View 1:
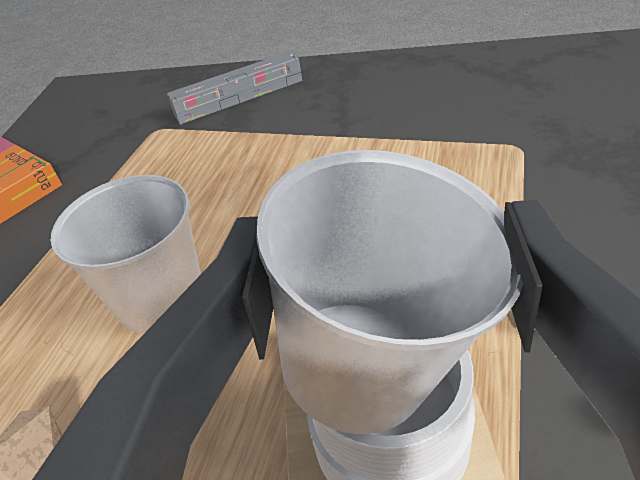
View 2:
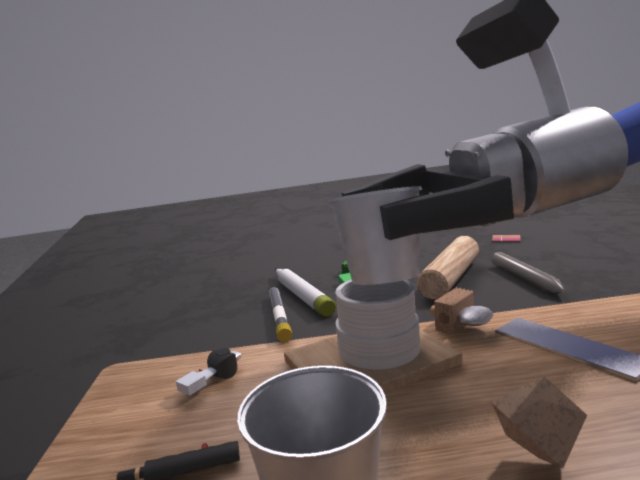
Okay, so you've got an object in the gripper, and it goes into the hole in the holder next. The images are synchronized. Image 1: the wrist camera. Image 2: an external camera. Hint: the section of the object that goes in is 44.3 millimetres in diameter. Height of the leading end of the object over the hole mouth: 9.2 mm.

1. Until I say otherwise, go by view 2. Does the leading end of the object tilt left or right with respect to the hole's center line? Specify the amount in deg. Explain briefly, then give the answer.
Leading end at x=385, y=278
50 mm back along its center line: x=375, y=203
If it were straight, that would be at x=380, y=204
The difference has a component of 4.9 px left
At about 1.56 px/mm, that's 4.9 / 1.56 = 3.1 mm
Its rear end leans asin(3.1 / 50) = 4° that way, so its leading end points right
Final answer: right, 4°
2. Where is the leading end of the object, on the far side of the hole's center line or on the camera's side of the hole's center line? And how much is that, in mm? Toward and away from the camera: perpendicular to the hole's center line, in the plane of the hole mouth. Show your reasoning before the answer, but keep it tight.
View 2: leading end at x=385, y=278, hole at x=374, y=288
View 1: leading end at x=354, y=363, hole at x=386, y=366
Let g be the gap along the axis, d the offset away from view 2's camera, and s the offset to the right in view 2
s ≈ 7.9 mm
In view 2 it looks 6.1 mm out along the axis: 0.93 g + 0.36 d = 6.1
In view 1 it looks -9.3 mm across the axis (right is positive): 0.91 d - 0.41 s = -9.3
Solving: g = 9.1 mm, d = -6.7 mm
Final answer: camera's side, 6.7 mm
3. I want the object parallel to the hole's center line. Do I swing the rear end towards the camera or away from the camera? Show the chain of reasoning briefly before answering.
If it were straight, the object would be seen about 70° from end-on
It's seen about 82° from end-on
Its rear end leans 82 - 70 = 12° away from the camera, so its leading end points towards the camera
Final answer: towards
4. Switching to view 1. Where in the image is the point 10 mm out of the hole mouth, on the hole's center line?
x=384, y=347
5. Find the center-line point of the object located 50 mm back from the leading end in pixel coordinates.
x=386, y=250
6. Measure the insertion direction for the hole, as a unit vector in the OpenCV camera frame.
[0.12, 0.72, 0.68]
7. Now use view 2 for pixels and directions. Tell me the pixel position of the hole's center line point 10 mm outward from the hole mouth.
x=373, y=274
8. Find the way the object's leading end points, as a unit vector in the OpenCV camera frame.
[0.14, 0.99, 0.04]
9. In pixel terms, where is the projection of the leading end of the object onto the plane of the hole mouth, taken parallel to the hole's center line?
x=386, y=291
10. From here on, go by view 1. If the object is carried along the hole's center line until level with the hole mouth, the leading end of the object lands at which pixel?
x=357, y=379
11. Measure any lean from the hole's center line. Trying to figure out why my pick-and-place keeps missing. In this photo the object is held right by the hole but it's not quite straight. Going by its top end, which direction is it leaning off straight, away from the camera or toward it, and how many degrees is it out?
Toward the camera, 3°
